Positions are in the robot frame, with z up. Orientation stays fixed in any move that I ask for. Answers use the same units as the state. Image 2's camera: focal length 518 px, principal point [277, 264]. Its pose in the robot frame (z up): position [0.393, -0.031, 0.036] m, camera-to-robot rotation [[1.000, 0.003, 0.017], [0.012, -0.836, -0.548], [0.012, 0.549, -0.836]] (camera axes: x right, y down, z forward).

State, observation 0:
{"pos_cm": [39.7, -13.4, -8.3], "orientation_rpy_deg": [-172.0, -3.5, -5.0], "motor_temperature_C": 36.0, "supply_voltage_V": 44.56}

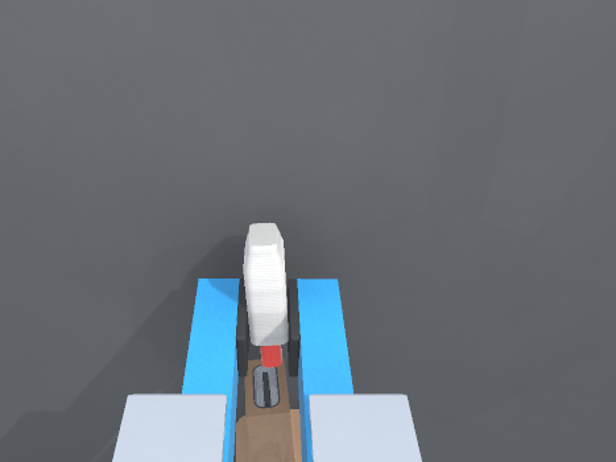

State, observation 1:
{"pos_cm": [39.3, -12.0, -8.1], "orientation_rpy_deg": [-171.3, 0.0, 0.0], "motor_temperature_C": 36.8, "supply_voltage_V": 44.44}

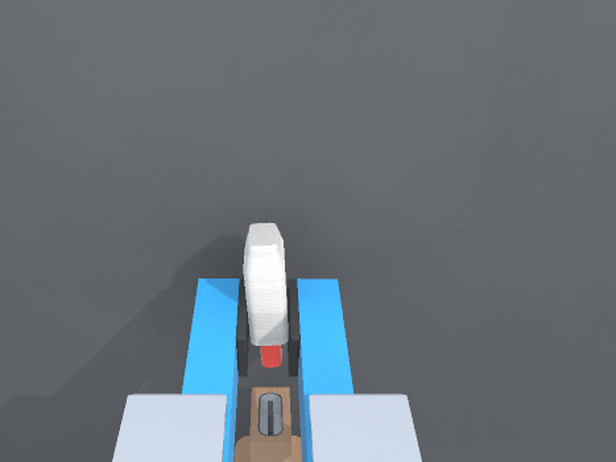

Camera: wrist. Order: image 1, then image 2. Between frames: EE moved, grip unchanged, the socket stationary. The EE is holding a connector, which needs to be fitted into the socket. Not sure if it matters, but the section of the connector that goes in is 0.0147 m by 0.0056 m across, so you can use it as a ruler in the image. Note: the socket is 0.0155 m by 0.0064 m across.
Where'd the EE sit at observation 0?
[39.7, -13.4, -8.3]
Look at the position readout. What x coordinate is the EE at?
39.3
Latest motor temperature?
36.8 C
